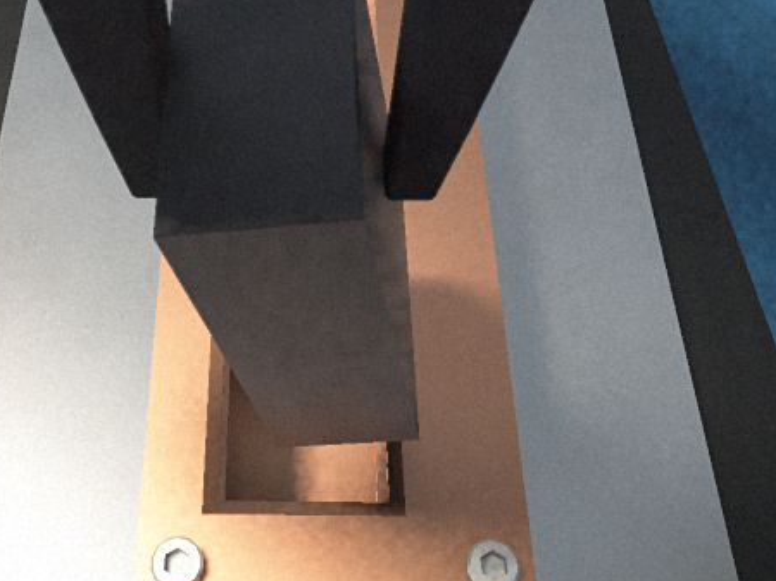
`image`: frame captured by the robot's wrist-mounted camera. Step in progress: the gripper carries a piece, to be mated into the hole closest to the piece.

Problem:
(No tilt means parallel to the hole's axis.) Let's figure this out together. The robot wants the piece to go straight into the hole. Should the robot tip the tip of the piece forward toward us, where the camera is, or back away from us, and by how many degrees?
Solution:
Forward toward us, 3 degrees.
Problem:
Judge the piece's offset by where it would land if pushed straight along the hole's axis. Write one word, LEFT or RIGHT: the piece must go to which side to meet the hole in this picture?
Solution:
LEFT
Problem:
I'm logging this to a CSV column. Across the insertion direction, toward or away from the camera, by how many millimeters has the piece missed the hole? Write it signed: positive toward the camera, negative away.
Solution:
1
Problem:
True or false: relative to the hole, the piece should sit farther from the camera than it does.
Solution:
True
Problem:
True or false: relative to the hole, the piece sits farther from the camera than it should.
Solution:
False
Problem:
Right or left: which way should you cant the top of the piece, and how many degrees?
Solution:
Right, 10 degrees
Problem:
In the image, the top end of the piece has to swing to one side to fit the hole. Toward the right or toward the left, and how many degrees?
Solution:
Toward the right, 10°
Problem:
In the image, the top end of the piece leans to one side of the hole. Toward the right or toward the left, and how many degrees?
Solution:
Toward the left, 10°
